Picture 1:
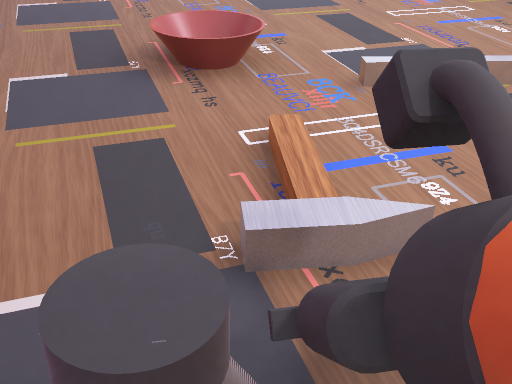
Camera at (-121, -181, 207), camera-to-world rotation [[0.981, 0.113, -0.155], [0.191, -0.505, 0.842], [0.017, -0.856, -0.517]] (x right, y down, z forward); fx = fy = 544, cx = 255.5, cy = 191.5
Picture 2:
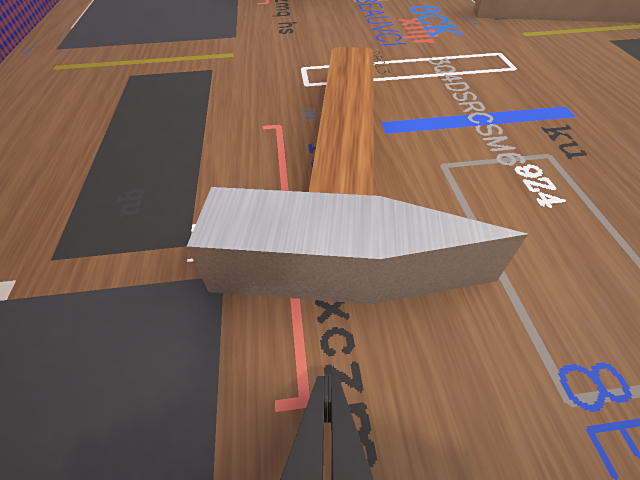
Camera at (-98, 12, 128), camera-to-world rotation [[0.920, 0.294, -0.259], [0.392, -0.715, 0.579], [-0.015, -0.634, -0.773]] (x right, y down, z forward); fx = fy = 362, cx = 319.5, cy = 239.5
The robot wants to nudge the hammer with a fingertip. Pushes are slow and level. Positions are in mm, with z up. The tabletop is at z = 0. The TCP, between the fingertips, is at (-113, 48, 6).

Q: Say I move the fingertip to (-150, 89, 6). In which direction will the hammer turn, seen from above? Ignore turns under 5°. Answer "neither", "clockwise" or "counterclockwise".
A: clockwise

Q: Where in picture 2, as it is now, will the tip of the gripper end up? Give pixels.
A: (283, 257)

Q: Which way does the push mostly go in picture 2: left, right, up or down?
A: up

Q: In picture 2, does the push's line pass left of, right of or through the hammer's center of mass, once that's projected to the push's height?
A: Left of it

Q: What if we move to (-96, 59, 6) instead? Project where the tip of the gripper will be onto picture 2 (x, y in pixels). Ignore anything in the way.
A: (385, 372)

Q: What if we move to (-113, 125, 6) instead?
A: (392, 223)

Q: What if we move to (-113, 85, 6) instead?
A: (364, 293)
